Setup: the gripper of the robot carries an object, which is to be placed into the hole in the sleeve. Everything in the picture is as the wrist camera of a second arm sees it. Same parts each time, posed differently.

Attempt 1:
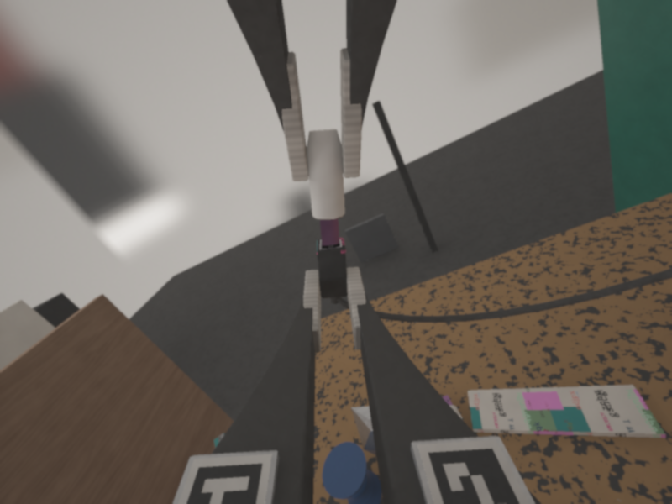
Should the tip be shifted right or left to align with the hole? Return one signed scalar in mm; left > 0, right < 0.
0.0

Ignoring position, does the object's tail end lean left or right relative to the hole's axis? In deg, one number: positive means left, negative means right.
0

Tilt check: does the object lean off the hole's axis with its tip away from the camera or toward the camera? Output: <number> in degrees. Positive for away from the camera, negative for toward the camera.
0

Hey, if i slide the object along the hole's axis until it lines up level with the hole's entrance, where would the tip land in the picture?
[330, 244]

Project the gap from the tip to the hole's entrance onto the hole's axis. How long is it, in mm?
1.2 mm

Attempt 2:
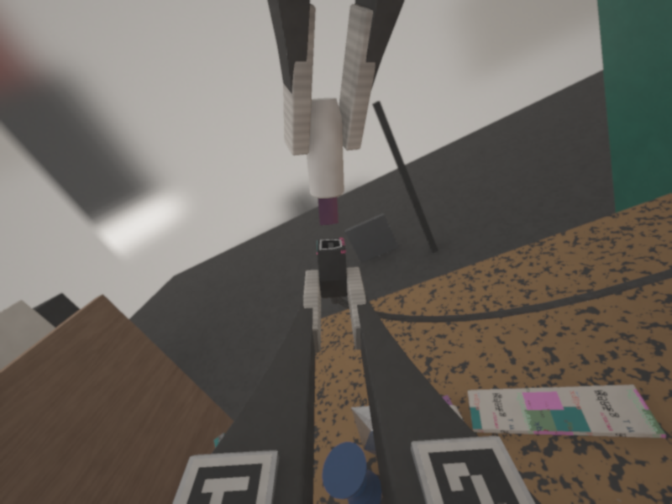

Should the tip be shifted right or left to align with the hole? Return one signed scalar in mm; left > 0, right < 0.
0.0

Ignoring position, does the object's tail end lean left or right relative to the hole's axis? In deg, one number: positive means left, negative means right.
0

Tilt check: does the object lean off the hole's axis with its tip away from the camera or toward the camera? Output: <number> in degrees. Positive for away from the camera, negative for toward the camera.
+6

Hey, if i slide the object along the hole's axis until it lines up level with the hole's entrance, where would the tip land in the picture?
[330, 245]

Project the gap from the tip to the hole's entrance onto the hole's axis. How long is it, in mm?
11.0 mm
